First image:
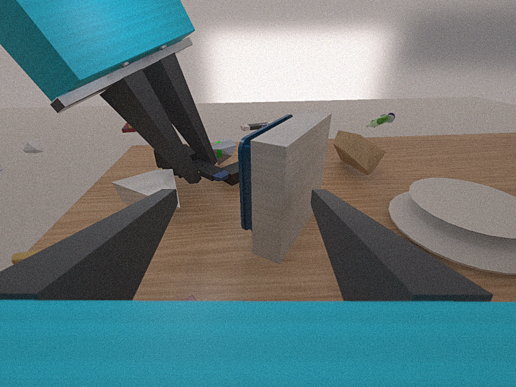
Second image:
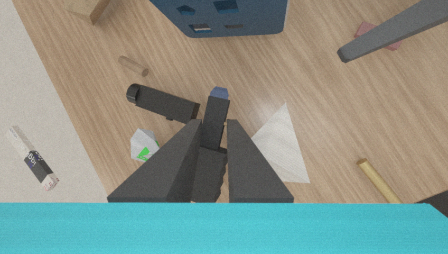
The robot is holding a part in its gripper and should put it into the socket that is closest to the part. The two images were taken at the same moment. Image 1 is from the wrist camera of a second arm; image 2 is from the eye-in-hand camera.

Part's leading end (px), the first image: (225, 177)
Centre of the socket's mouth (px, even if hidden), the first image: (264, 191)
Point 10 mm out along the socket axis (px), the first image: (252, 187)
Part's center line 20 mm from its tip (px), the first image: (208, 170)
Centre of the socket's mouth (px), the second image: (234, 26)
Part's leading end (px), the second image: (221, 87)
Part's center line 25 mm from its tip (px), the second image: (213, 123)
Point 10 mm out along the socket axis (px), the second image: (233, 42)
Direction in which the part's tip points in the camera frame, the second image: [0.22, -0.97, -0.08]
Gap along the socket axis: 38.8 mm
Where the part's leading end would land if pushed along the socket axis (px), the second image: (225, 28)
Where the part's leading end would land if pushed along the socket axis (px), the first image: (269, 190)

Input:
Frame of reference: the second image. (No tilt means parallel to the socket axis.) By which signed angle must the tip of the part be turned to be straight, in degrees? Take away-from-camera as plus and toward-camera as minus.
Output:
+2°

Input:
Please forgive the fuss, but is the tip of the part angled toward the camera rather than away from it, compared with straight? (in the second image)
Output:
Yes

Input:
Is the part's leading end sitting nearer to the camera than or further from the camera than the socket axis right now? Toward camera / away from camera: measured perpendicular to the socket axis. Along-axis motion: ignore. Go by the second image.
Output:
Further

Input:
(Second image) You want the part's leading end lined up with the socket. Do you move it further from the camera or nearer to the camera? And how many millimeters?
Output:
Nearer, 3.7 mm

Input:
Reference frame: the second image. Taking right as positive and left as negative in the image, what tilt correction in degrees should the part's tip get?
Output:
-10°

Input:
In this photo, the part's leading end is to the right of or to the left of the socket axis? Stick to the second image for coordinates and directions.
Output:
Left

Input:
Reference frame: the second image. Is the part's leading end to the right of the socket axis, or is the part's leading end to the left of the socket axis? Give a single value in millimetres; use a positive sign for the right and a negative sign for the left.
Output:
-5.9
